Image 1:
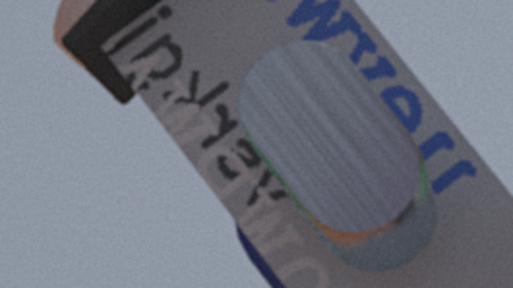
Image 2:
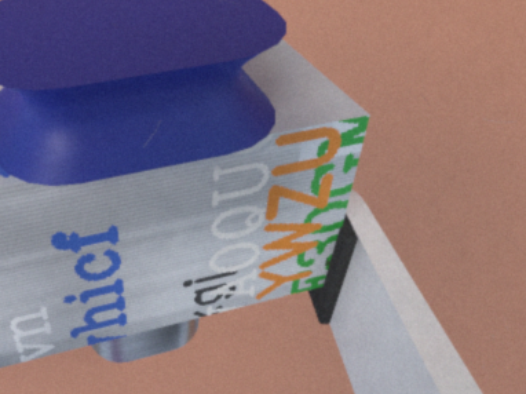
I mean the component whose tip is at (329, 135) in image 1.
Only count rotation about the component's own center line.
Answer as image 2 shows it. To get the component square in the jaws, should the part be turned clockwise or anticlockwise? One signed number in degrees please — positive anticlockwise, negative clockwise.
-13
